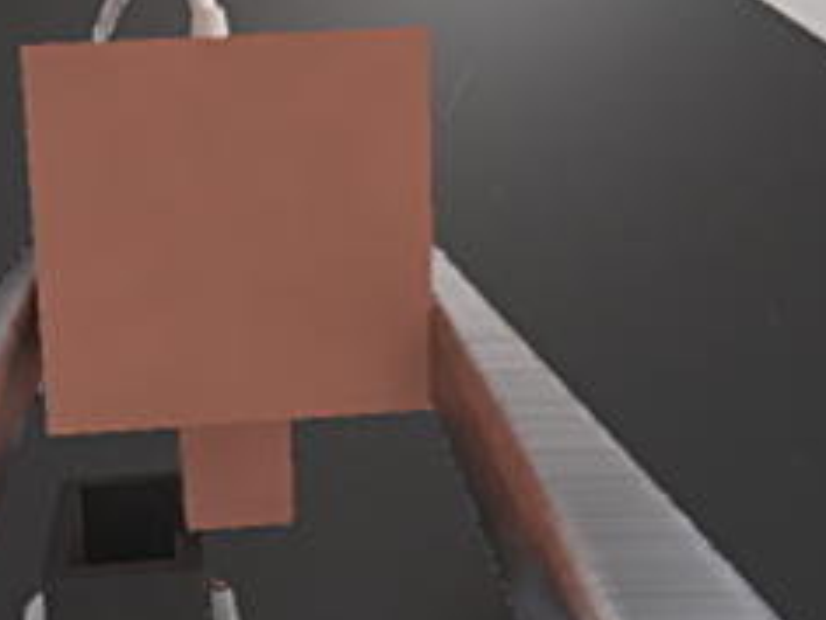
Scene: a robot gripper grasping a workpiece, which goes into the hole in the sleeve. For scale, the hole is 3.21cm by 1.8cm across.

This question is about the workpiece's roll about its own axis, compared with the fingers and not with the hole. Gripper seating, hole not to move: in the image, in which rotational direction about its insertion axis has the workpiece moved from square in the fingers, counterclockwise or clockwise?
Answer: Counterclockwise
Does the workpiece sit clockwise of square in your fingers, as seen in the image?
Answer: No
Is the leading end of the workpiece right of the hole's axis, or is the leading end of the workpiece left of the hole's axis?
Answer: right
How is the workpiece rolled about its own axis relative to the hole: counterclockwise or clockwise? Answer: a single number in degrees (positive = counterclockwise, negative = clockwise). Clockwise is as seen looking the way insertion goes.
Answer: 0.4
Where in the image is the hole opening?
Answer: [125, 519]
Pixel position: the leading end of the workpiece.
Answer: [231, 488]
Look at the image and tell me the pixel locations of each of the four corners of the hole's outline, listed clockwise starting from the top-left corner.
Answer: [79, 485], [173, 479], [179, 559], [66, 567]
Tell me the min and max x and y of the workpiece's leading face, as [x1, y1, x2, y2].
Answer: [180, 454, 290, 530]
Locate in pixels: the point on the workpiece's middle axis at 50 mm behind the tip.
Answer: [217, 206]
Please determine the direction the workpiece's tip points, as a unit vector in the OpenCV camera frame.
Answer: [0.05, 0.99, 0.12]
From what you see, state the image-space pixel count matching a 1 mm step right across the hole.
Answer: 5.7
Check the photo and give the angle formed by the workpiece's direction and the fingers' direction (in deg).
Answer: 103.9°
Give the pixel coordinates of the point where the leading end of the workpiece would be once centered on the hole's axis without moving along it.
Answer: [123, 496]
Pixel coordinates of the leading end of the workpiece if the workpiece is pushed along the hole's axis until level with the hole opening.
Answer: [232, 511]
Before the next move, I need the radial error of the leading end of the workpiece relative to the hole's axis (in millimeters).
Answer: 18.9 mm
